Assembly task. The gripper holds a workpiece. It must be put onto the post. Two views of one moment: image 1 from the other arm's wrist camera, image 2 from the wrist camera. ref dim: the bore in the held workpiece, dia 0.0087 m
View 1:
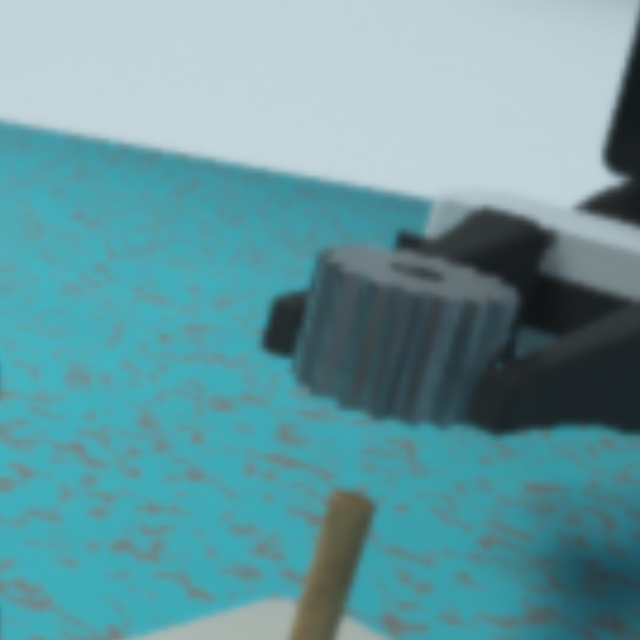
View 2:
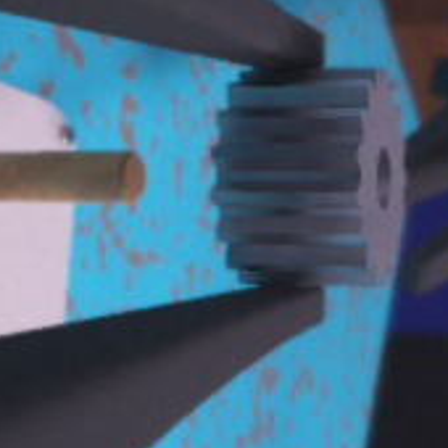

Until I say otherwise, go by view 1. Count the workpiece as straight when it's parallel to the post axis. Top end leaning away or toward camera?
toward
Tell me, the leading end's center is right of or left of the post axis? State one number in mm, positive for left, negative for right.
0
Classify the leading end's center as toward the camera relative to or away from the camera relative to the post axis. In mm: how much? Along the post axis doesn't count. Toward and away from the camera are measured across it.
0 mm
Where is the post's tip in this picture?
[354, 497]
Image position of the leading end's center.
[384, 392]
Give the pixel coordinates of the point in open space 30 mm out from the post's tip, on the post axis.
[409, 313]
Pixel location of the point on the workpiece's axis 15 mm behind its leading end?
[410, 297]
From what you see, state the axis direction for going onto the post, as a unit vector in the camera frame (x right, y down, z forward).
[-0.21, 0.91, 0.36]
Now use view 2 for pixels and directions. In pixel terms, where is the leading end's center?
[250, 177]
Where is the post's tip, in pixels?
[135, 176]
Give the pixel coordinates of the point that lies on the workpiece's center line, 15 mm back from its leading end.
[355, 177]
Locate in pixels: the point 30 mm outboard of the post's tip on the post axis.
[336, 176]
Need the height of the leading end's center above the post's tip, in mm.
17 mm
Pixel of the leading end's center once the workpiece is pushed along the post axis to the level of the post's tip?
[136, 177]
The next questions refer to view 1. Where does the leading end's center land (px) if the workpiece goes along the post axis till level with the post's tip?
[353, 496]
